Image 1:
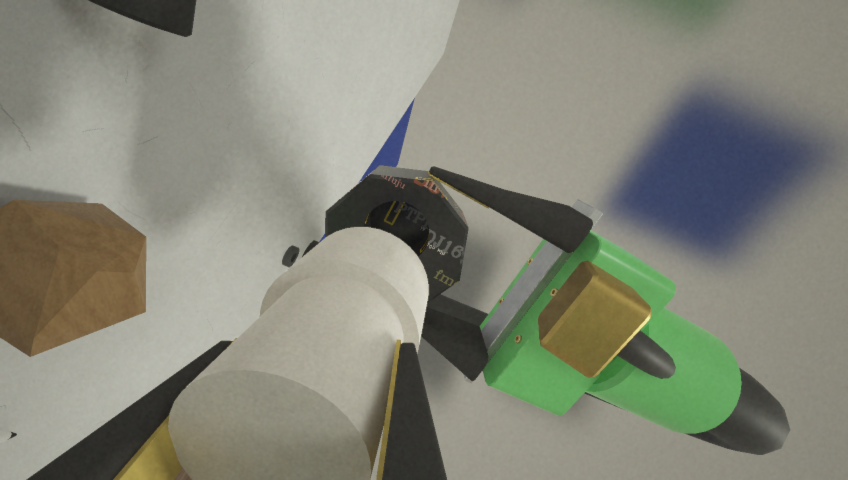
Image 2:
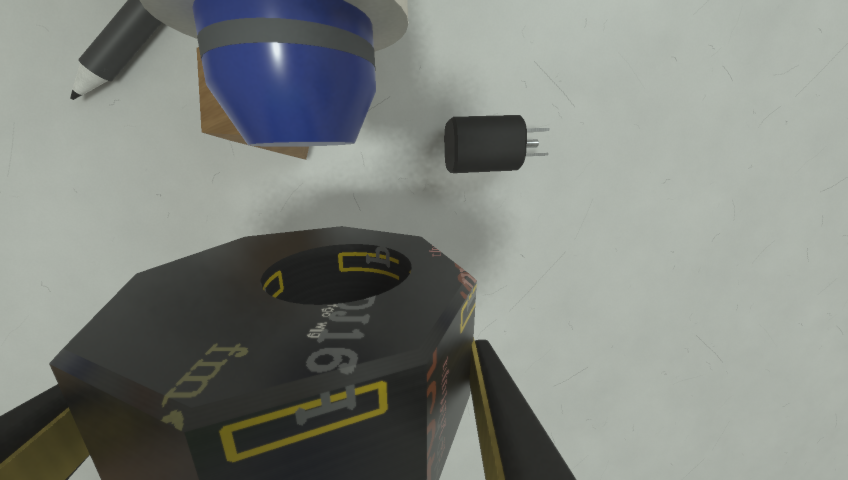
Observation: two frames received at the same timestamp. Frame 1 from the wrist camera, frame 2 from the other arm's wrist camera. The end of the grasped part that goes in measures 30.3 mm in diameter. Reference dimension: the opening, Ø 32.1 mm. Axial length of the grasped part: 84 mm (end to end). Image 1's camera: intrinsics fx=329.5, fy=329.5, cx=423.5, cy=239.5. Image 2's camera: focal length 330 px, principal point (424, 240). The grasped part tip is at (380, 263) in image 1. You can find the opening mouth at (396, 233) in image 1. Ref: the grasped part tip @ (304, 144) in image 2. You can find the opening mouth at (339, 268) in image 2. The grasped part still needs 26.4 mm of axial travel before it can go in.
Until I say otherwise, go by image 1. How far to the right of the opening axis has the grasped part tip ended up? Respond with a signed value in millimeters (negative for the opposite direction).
-2.9
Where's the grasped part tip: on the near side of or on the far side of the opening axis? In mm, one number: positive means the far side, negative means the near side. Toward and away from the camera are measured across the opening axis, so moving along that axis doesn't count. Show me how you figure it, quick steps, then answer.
Image 1: leading end at (380, 263), opening at (396, 233)
Image 2: leading end at (304, 144), opening at (339, 268)
Let g be the gap along the axis, d the offset away from image 1's camera, and s the offset to the right in image 1
s ≈ -2.9 mm
In image 1 it looks 13.5 mm out along the axis: 0.33 g + 0.94 d + 0.03 s = 13.5
In image 2 it looks 25.6 mm out along the axis: 0.92 g + 0.03 d - 0.39 s = 25.6
Solving: g = 26.4 mm, d = 5.2 mm
Answer: 5.2
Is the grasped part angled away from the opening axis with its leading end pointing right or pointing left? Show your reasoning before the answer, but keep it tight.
Leading end at (380, 263)
50 mm back along its center line: (338, 335)
If it were straight, that would be at (353, 338)
The difference has a component of 16.2 px left
At about 3.75 px/mm, that's 16.2 / 3.75 = 4.3 mm
Its back end leans asin(4.3 / 50) = 5° that way, so its leading end points right
Answer: right
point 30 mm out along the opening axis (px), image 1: (389, 257)
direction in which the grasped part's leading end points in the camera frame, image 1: [0.10, -0.32, 0.94]
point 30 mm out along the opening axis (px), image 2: (327, 125)
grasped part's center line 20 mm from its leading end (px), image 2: (291, 33)
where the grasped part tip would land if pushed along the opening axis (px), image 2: (317, 264)
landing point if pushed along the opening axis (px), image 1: (387, 241)
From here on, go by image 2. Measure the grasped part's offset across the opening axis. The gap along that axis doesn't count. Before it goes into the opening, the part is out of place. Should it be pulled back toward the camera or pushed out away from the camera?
Pulled back
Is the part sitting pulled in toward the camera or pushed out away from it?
Pushed out away from the camera, 3.5 mm.
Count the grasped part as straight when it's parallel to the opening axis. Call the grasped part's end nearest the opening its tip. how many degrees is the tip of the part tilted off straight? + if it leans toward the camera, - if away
+5°
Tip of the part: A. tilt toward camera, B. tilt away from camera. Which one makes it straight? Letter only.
B
